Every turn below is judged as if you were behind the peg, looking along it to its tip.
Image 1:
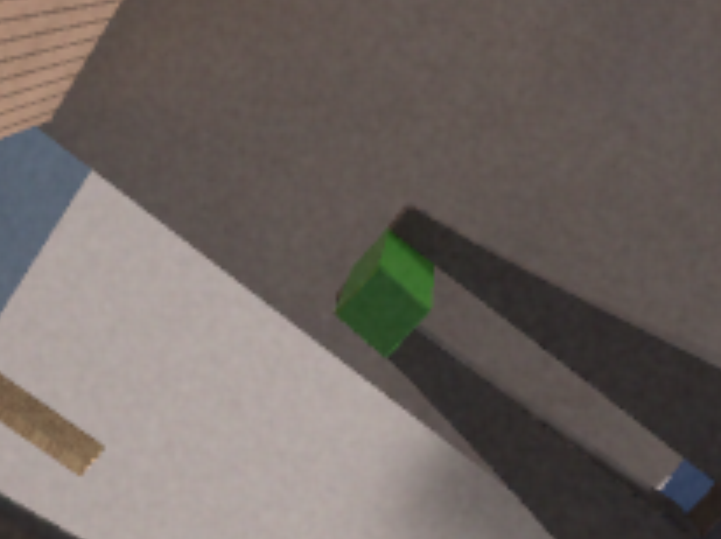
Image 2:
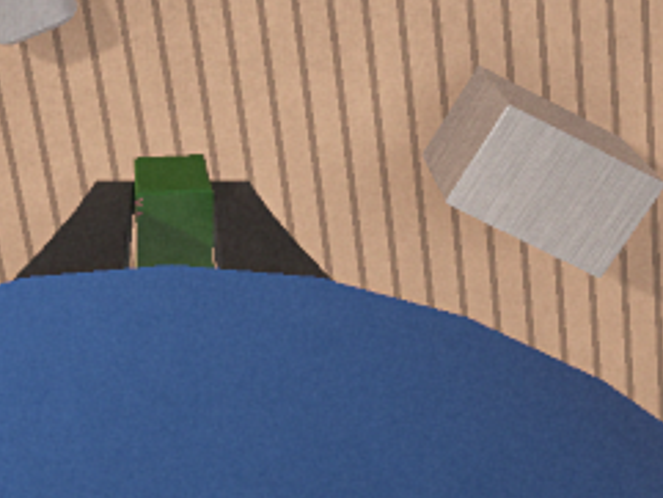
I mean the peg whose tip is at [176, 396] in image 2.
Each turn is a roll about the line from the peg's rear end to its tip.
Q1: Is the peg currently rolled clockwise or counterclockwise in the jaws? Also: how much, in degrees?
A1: Counterclockwise, 4 degrees
